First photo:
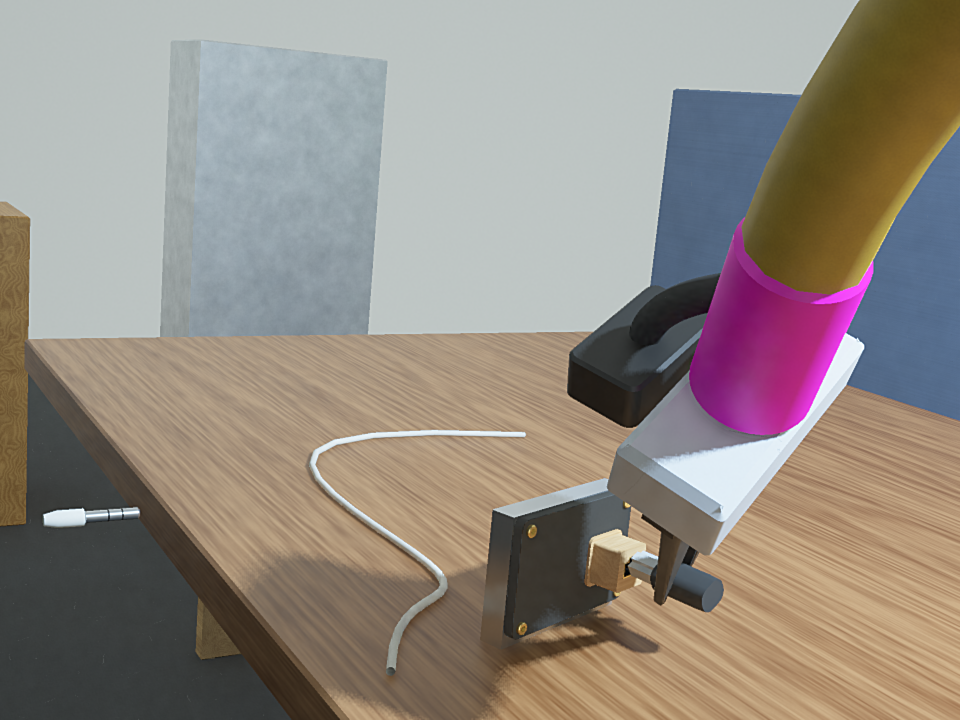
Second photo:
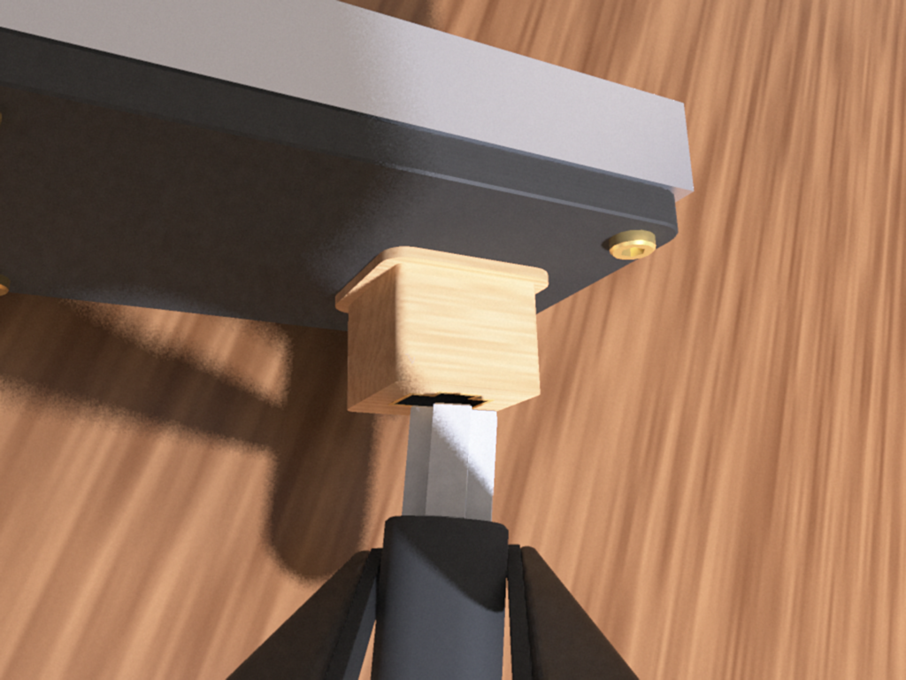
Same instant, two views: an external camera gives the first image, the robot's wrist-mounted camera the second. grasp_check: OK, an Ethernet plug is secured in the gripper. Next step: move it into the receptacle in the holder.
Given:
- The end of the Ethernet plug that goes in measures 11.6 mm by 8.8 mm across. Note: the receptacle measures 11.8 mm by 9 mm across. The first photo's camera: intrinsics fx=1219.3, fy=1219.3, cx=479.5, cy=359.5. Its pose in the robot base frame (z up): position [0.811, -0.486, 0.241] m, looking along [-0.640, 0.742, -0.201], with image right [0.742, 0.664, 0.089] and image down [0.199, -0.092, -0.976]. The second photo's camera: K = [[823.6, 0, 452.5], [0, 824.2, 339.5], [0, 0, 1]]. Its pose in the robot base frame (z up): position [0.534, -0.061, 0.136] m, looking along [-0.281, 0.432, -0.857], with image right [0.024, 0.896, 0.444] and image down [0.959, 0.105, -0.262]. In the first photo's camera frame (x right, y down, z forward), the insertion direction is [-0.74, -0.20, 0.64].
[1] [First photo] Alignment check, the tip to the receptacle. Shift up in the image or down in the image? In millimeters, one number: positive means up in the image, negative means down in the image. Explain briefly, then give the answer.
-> Tip at (636, 562), receptacle at (631, 568)
Gap along the axis ≈ 2.2 mm
Pushed straight in, it lands at (632, 561)
Its miss has a component of 6.7 px up in the image
Scale that way ≈ 2.09 px/mm
Offset = 6.7 / 2.09 = 3.2 mm
So: -3.2
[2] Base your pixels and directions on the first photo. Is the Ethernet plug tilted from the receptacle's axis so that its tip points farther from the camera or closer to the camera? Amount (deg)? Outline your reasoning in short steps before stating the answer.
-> If it were straight, the Ethernet plug would be seen about 60° from end-on
It's seen about 55° from end-on
Its tail end leans 60 - 55 = 5° closer to the camera, so its tip points farther from the camera
So: Farther, 5 deg
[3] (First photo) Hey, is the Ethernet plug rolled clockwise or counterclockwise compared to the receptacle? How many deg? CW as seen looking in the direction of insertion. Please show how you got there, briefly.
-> Across its tip, its midline runs from (629, 570) to (644, 555)
Matched to the receptacle, that would run from (628, 565) to (644, 560)
So it's rolled about 30° counterclockwise
So: Counterclockwise, 30 deg
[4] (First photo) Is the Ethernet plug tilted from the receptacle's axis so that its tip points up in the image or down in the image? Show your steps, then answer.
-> Tip at (636, 562)
30 mm back along its center line: (686, 584)
If it were straight, that would be at (689, 582)
The difference has a component of 2.8 px down in the image
At about 2.17 px/mm, that's 2.8 / 2.17 = 1.3 mm
Its tail end leans asin(1.3 / 30) = 2° that way, so its tip points up in the image
So: Up
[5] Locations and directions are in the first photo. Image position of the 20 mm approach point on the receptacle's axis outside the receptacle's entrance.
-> (666, 581)
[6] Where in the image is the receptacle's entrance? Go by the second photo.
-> (440, 402)
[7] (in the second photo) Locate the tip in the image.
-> (454, 413)
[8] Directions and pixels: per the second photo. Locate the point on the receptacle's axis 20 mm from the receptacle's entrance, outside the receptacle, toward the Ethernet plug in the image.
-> (443, 546)
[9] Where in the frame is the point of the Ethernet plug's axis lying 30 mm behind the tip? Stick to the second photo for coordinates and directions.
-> (439, 642)
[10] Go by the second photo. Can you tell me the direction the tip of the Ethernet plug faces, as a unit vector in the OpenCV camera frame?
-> [0.07, -0.95, 0.32]
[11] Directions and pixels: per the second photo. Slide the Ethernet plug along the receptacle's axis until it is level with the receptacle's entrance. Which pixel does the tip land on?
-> (454, 398)
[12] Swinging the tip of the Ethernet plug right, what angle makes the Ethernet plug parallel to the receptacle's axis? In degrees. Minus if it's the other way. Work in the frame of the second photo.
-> -5
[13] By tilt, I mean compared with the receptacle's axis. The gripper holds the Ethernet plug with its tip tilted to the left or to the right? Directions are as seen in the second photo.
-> The tip is tilted to the right.
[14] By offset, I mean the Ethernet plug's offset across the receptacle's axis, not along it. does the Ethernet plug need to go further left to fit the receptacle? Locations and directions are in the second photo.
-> yes
